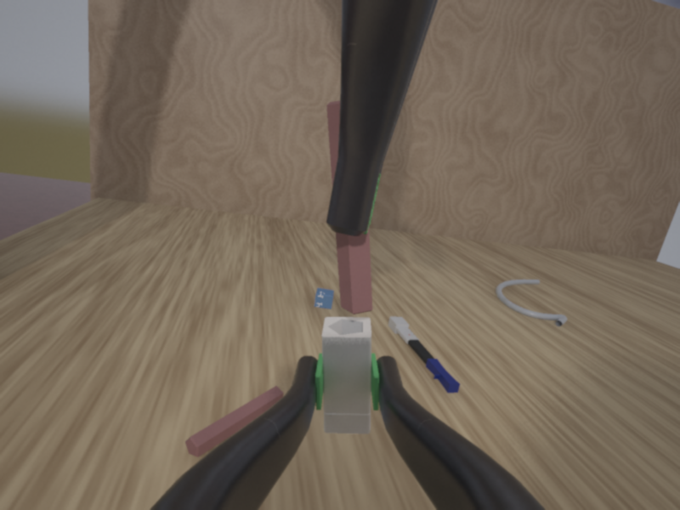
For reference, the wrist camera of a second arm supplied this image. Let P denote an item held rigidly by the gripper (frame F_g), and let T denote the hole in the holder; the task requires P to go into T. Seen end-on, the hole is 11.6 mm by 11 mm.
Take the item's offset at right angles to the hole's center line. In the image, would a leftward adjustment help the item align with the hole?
Yes
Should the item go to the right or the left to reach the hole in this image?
The left
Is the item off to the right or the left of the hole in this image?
The right
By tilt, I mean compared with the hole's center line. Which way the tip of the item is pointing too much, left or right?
It points too much to the right.
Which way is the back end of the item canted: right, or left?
It's canted left.
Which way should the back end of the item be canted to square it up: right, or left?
It should be canted right.
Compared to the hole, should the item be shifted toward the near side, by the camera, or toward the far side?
Toward the far side, 3.0 mm.
